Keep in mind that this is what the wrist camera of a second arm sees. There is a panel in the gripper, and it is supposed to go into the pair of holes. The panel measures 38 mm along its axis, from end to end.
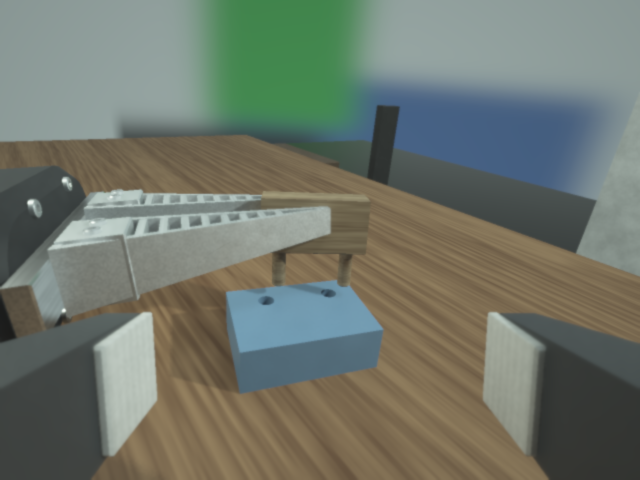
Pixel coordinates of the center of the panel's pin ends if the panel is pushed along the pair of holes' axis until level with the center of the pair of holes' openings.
(310, 295)

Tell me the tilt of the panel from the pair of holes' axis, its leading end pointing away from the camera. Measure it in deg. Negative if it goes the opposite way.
-5

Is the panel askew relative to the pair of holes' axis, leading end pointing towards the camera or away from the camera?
towards

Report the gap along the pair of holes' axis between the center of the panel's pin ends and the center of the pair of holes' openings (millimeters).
5.3 mm

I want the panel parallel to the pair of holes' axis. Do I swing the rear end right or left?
right

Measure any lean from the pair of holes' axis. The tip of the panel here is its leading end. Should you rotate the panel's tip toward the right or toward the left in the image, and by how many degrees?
Toward the left, 2°

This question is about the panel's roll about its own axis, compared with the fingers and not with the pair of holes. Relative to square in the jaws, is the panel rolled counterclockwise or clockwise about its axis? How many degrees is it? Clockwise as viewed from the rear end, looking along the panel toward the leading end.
clockwise, 14°

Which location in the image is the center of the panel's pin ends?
(311, 284)

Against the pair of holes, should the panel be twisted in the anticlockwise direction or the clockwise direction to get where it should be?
anticlockwise

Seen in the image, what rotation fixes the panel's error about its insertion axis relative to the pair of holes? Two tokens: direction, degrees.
anticlockwise 15

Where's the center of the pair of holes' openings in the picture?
(298, 296)

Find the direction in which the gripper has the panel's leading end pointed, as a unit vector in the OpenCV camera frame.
[-0.05, 0.95, 0.32]
